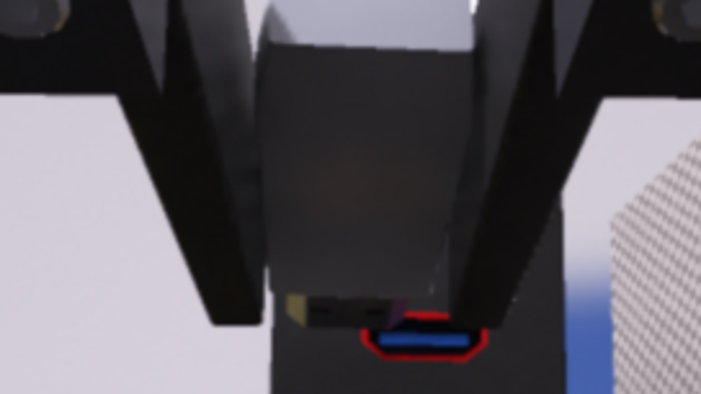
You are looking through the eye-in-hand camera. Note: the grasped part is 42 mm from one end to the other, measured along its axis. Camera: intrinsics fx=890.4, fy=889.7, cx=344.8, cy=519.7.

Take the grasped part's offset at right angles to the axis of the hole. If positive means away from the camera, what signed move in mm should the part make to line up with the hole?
+1.1 mm
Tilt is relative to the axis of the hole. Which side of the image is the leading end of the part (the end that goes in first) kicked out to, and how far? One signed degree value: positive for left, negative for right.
2.0°
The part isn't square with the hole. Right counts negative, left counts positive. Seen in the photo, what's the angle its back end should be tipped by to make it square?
2.0°
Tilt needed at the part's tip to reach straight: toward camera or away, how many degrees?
Away, 8.1°
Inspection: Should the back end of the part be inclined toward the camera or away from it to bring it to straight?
The back end should be inclined 8.1° toward the camera.
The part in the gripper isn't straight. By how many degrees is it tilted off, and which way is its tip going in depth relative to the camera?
8.1°, tip toward the camera
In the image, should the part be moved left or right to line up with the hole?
Right
